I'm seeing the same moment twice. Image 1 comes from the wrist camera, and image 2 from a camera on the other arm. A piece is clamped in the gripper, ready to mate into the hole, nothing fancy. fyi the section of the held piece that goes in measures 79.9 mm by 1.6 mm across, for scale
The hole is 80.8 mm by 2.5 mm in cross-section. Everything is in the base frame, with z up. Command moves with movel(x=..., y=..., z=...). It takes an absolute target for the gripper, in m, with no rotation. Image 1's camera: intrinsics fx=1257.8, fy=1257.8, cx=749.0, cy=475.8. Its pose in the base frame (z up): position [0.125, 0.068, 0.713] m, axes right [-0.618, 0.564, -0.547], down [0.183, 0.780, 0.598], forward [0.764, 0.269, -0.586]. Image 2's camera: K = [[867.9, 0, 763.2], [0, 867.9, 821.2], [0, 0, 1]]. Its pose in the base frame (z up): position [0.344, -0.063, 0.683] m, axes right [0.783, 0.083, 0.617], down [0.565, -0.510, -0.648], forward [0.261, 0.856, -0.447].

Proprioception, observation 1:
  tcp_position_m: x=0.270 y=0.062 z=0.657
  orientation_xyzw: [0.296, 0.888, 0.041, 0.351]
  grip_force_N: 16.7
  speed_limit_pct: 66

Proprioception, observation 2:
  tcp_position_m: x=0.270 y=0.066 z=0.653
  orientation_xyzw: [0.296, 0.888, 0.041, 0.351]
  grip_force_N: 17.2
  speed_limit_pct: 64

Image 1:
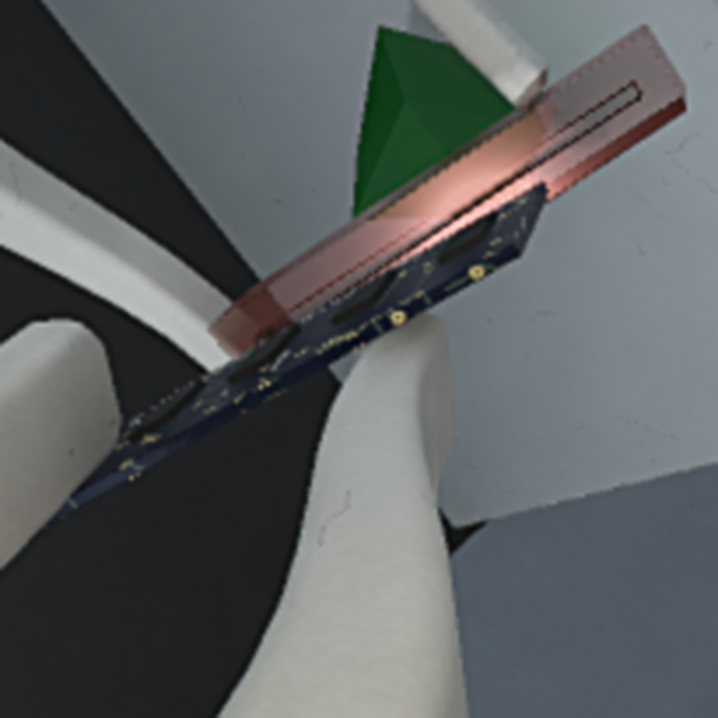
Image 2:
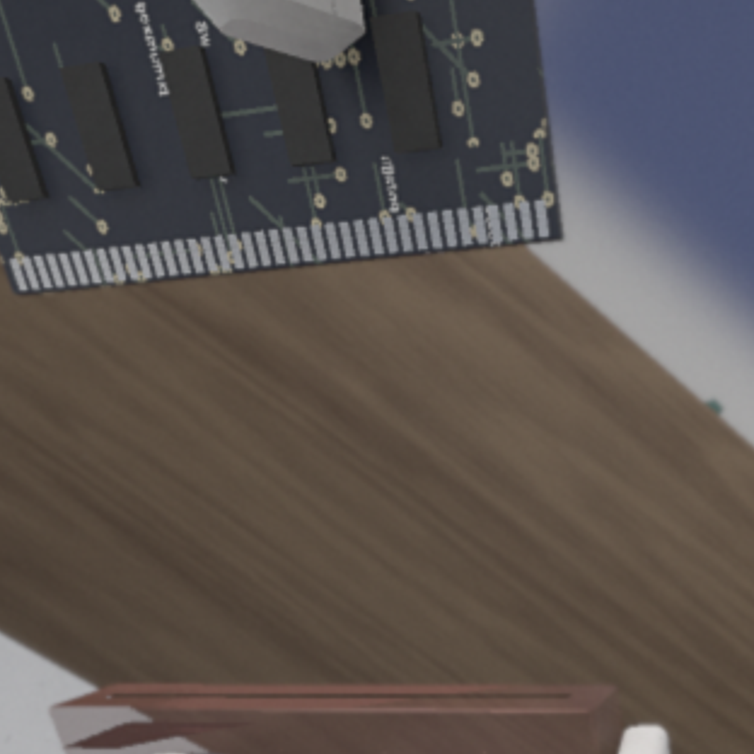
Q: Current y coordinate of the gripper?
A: 0.066 m

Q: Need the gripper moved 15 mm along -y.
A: movel(x=0.270, y=0.051, z=0.653)

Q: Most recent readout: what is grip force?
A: 17.2 N
